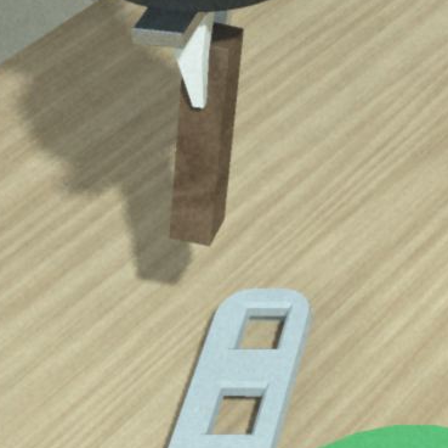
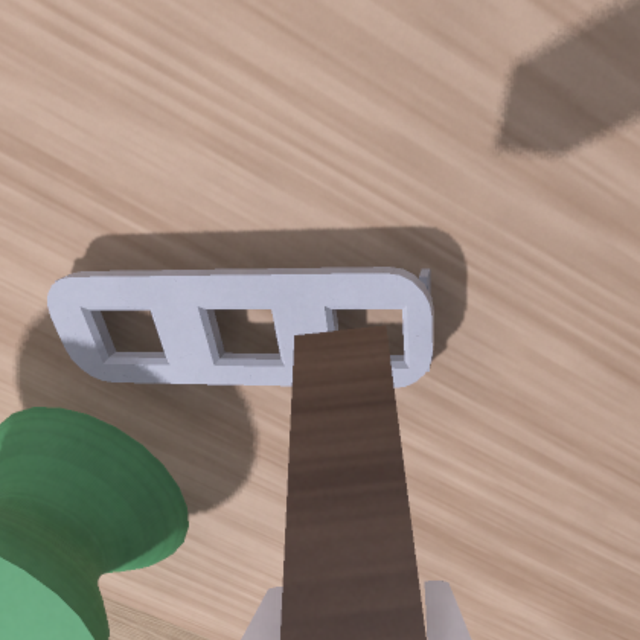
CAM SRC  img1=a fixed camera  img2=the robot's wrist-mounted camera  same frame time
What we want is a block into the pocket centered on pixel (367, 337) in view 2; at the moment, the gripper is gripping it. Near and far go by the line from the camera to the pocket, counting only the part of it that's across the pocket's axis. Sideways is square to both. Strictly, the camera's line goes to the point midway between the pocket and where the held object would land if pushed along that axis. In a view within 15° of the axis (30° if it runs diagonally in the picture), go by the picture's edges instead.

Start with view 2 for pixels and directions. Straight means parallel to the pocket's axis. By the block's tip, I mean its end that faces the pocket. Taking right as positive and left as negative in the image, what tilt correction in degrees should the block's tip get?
19°

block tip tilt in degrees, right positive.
-19

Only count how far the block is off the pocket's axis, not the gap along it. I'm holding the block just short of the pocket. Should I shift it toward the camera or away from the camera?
I should shift it away from the camera.

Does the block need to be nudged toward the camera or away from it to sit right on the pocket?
Away from it

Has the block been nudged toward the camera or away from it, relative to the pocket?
Toward it

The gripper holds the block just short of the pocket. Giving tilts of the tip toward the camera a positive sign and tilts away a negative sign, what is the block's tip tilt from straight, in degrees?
+7°

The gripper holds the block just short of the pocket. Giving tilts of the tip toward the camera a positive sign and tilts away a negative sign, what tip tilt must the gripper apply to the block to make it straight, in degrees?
-7°

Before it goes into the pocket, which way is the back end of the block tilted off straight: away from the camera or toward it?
The back end is tilted 7° away from the camera.
